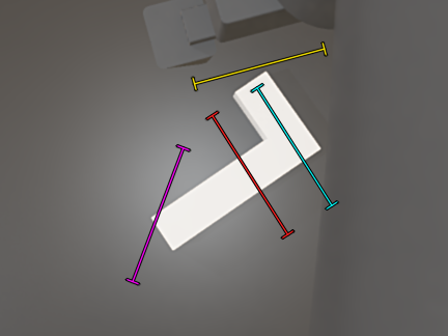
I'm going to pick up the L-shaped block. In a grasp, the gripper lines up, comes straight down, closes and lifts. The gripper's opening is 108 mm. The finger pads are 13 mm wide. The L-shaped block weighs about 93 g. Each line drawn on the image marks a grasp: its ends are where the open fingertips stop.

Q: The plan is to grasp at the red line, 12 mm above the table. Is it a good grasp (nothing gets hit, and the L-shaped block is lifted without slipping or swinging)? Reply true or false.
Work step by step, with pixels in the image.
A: Open fingertips: (212, 115) and (287, 234)
Way in: clear.
The fingers overlap it by 8 mm from their tips.
Width at the pads: 28 mm
Once gripped, the pads press on it head-on.
Weight: about 93 g
Center of mass: (242, 164), 9 mm horizontally from the middle of where it's gripped
The pads can hold that.
Answer: true
